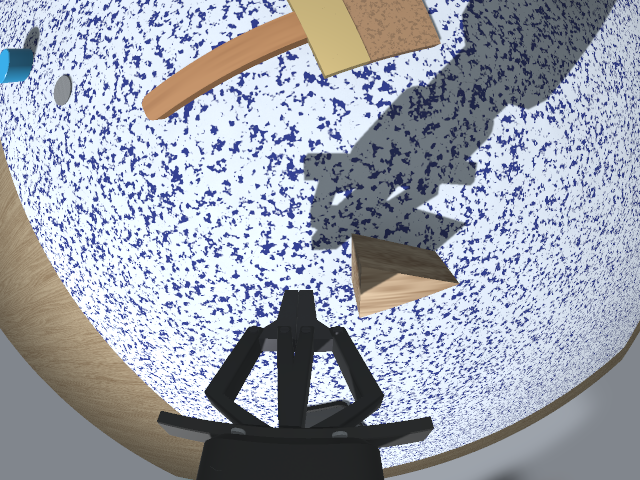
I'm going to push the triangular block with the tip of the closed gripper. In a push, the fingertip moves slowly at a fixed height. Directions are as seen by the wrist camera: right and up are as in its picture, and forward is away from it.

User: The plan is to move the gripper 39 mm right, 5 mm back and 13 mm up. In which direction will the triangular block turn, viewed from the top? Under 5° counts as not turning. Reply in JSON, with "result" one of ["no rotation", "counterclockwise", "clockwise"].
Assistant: {"result": "clockwise"}

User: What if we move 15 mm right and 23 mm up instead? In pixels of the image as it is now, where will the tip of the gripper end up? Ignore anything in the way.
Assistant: [323, 258]

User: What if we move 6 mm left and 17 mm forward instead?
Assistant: [292, 290]
